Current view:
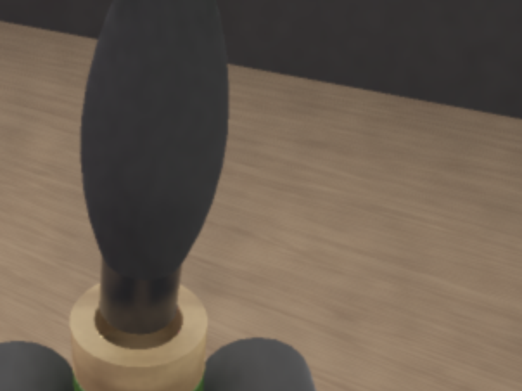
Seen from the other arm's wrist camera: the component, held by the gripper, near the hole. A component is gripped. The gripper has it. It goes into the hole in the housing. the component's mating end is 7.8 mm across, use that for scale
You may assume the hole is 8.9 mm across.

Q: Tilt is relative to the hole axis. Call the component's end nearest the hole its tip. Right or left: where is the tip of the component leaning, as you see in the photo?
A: left
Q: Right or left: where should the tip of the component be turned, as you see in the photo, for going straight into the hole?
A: right
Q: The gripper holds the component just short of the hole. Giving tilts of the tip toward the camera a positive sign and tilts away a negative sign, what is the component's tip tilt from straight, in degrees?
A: -3°
